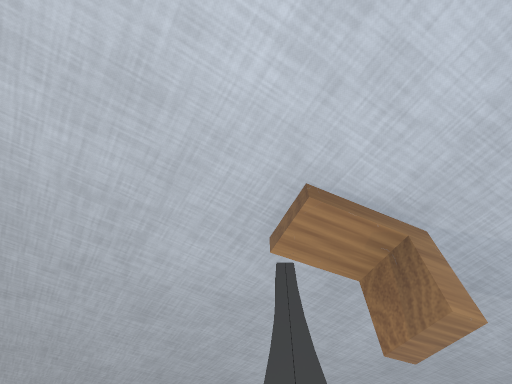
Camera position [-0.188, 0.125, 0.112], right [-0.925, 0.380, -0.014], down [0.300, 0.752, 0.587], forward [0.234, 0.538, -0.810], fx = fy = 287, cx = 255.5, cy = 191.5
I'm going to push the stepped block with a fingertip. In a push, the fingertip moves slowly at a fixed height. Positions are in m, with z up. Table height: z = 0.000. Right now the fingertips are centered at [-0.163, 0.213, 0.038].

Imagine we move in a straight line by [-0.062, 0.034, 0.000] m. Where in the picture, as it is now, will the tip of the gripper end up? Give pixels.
[456, 284]

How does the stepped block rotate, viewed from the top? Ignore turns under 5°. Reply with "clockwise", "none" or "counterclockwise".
clockwise

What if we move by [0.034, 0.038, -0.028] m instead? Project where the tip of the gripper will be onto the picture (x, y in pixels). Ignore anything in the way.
[246, 284]

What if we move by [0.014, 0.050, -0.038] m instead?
[284, 274]
